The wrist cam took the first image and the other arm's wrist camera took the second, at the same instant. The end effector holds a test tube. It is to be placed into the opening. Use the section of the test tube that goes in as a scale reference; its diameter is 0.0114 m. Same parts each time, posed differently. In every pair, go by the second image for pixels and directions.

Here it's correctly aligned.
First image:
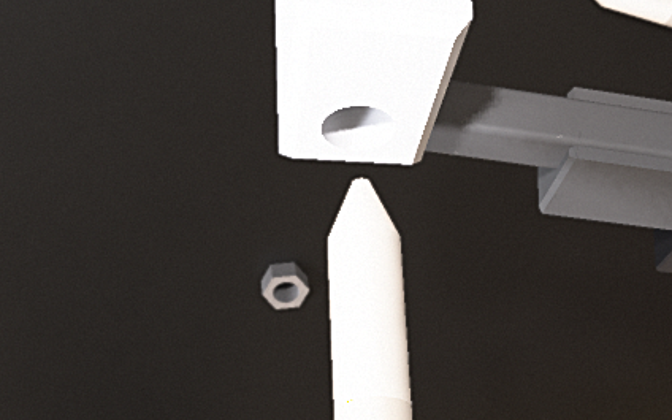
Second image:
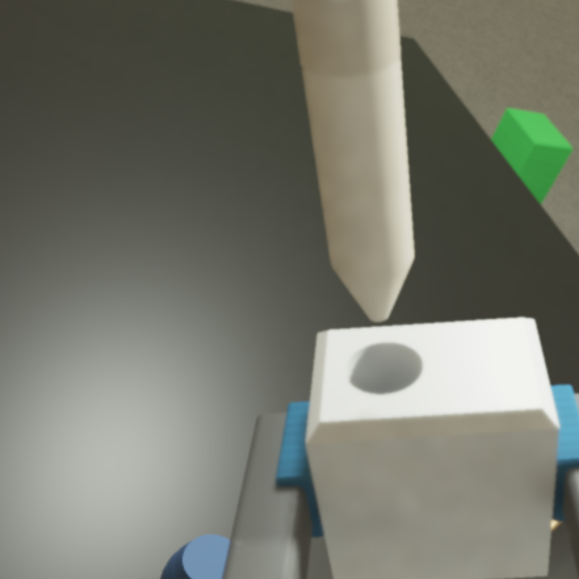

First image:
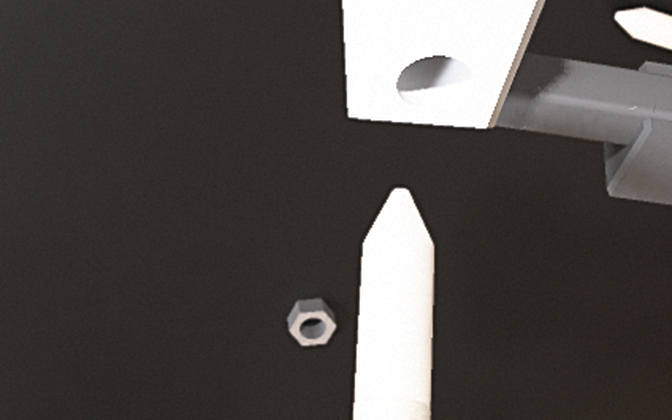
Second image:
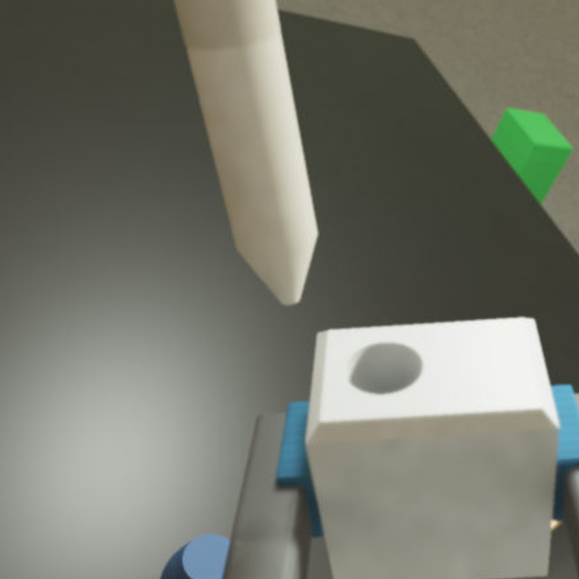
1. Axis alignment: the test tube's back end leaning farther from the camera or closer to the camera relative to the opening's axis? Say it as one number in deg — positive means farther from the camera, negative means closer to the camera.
5

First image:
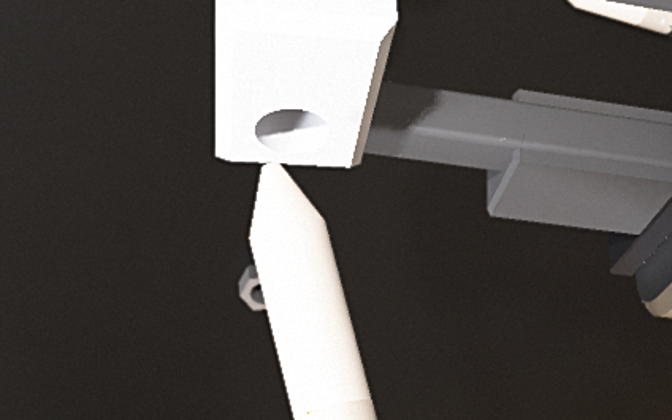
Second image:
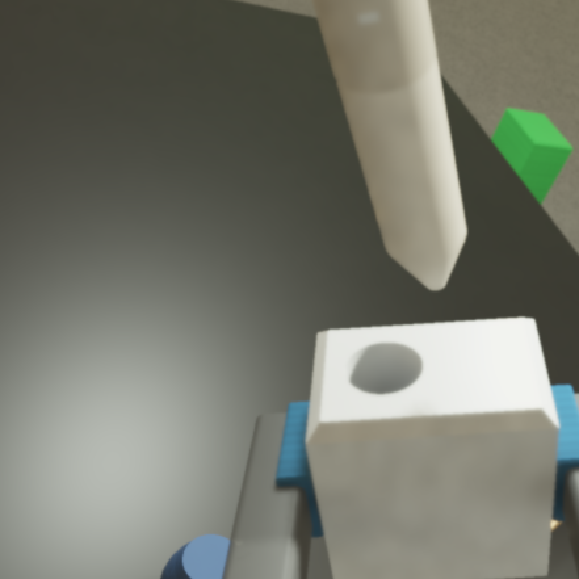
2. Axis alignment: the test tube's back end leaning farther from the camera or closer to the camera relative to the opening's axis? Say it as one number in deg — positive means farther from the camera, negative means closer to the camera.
-13

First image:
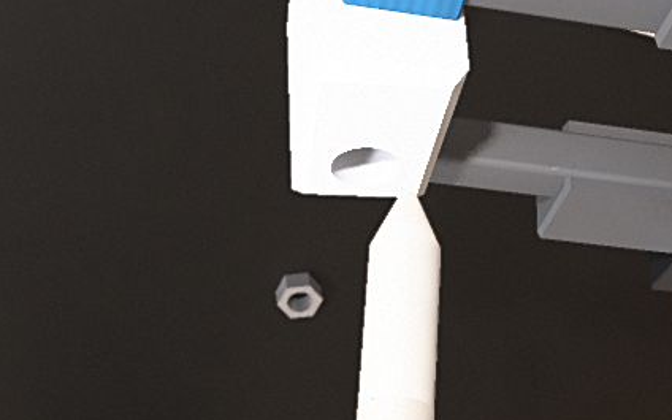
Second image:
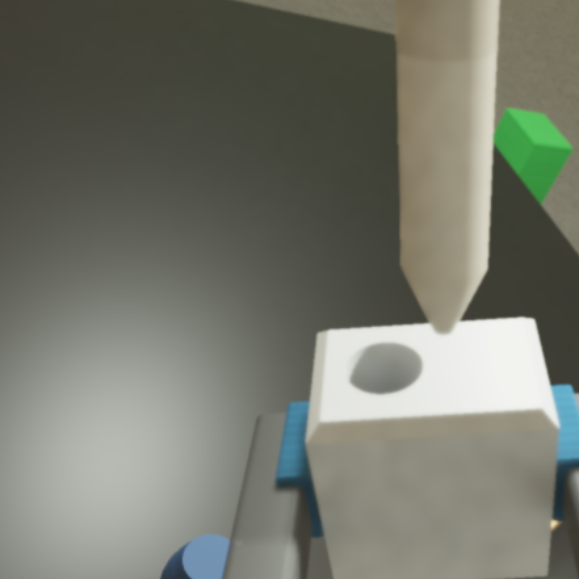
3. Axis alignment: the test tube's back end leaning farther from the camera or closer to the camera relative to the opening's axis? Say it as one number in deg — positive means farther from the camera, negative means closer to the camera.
7

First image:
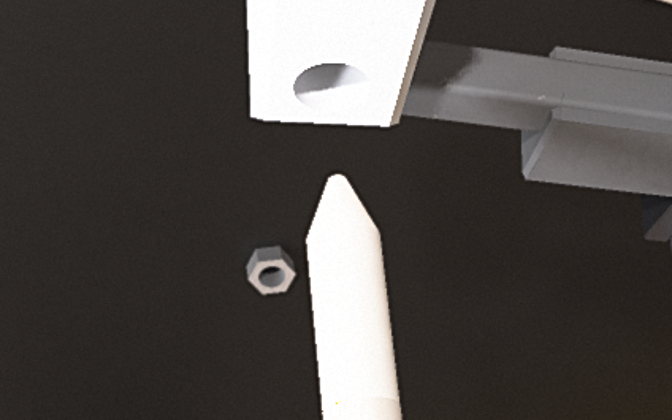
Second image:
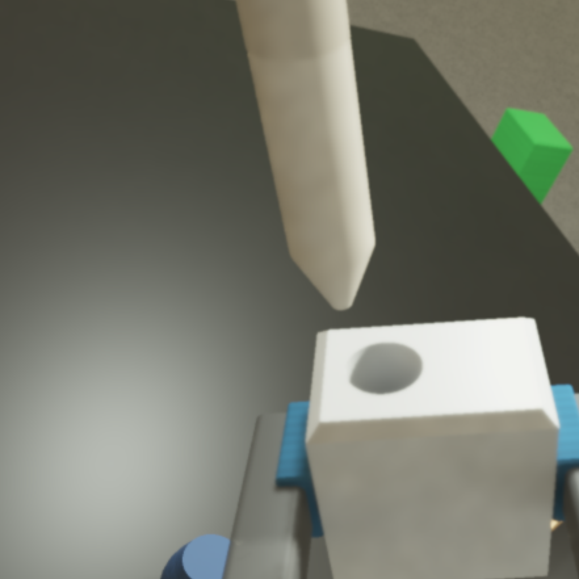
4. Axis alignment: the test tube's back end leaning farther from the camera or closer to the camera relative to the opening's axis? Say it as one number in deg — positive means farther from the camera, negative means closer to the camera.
-2
